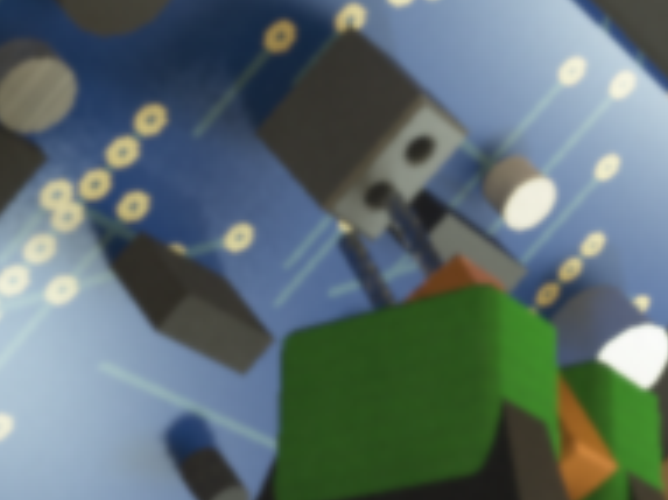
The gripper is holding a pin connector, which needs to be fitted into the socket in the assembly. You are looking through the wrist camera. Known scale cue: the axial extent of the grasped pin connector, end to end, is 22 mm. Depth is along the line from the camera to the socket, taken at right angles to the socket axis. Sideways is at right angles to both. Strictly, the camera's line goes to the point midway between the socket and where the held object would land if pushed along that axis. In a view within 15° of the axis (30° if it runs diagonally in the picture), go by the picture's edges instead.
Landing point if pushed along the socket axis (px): (365, 214)
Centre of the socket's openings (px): (399, 173)
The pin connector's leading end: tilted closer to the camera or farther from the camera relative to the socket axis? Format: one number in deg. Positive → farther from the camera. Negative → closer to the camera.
-1
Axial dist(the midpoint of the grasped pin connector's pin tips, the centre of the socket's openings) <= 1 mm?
Yes
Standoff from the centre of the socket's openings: 0.5 mm
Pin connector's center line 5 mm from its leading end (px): (405, 279)
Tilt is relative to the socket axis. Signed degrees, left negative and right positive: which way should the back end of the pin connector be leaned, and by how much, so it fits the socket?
+9°
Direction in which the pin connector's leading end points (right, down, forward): [-0.42, -0.69, 0.59]
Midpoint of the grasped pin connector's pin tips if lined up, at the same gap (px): (404, 178)
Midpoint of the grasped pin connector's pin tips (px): (369, 219)
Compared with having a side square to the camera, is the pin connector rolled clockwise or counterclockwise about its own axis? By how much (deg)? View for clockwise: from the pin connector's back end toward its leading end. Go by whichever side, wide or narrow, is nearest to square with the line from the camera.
Counterclockwise, 17 degrees
